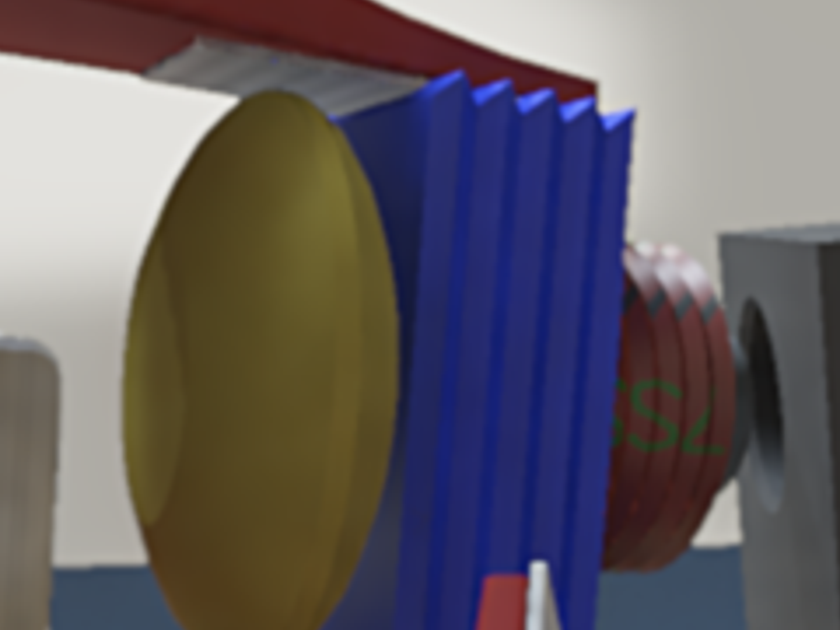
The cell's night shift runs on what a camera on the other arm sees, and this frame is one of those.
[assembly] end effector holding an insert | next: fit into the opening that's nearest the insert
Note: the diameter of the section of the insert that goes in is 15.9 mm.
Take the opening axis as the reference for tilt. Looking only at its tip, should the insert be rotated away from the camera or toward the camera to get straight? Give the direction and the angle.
Toward the camera, 25°
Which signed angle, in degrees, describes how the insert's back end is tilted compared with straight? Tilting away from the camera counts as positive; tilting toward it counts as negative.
-25°
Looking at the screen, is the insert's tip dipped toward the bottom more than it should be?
Yes
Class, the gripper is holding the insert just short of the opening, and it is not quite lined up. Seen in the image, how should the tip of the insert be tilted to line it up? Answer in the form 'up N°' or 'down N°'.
up 8°
